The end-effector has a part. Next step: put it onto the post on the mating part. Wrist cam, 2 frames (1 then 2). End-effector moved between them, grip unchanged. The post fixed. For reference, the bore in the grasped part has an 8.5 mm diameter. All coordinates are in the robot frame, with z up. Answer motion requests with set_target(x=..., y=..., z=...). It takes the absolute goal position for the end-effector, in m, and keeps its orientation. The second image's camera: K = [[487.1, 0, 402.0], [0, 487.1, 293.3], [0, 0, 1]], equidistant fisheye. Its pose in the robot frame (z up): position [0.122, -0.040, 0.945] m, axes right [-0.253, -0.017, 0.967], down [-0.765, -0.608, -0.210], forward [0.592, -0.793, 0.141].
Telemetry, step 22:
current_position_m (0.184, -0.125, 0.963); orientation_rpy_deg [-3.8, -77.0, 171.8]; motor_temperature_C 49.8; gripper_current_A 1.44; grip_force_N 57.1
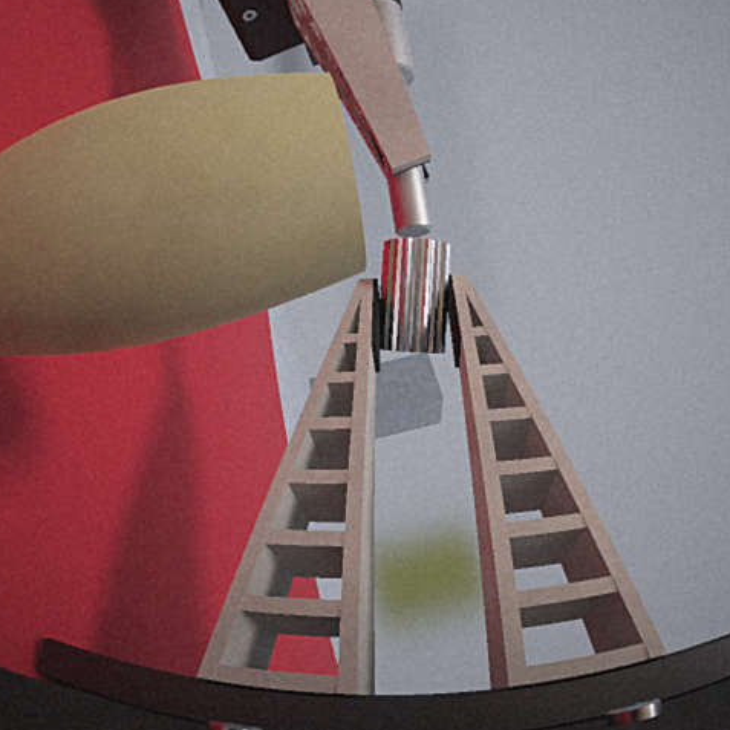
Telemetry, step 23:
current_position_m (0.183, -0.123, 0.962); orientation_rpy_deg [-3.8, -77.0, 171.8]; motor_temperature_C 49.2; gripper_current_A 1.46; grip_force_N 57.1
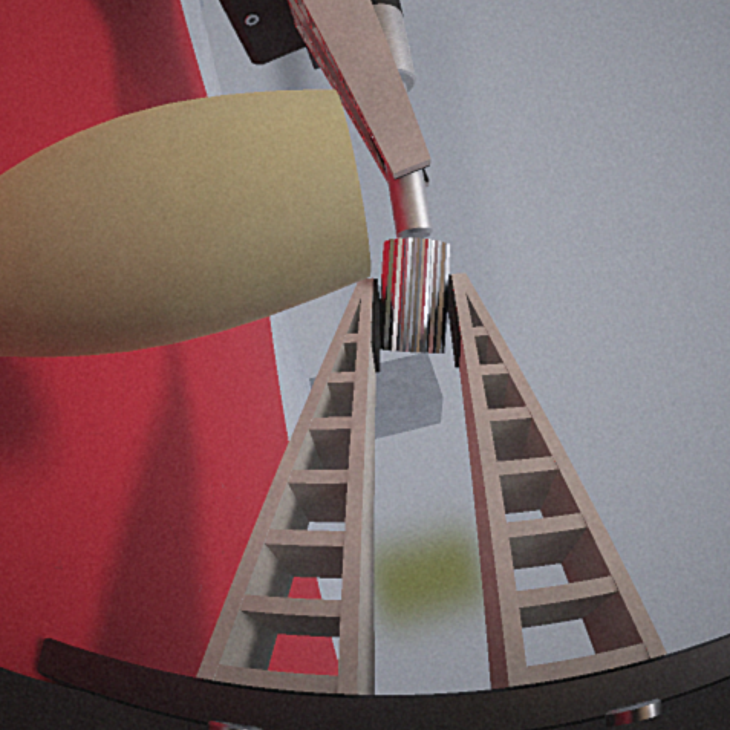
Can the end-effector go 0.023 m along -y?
set_target(x=0.183, y=-0.146, z=0.962)
